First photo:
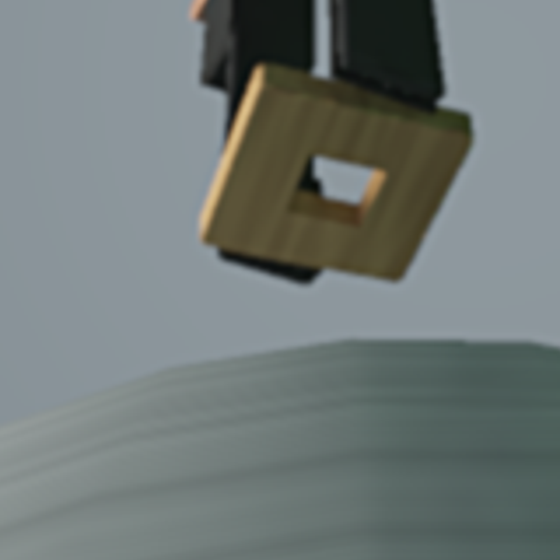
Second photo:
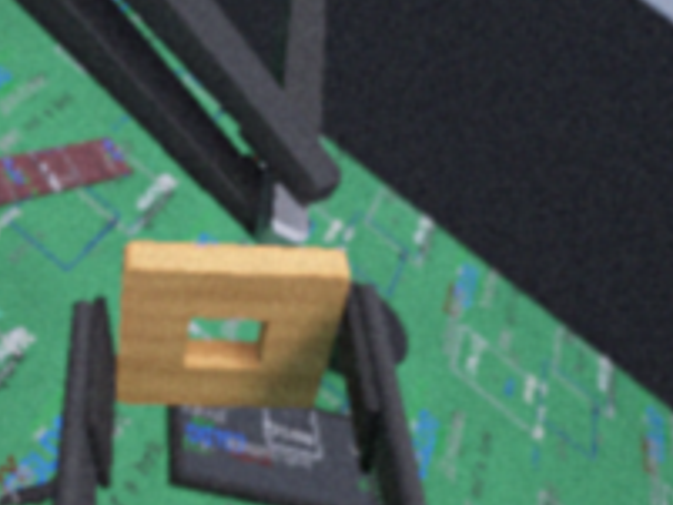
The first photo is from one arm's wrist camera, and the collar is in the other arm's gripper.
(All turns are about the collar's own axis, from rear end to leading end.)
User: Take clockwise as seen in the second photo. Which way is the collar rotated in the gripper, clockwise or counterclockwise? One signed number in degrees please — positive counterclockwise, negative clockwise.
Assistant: -8
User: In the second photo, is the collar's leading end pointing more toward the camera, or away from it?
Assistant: Away
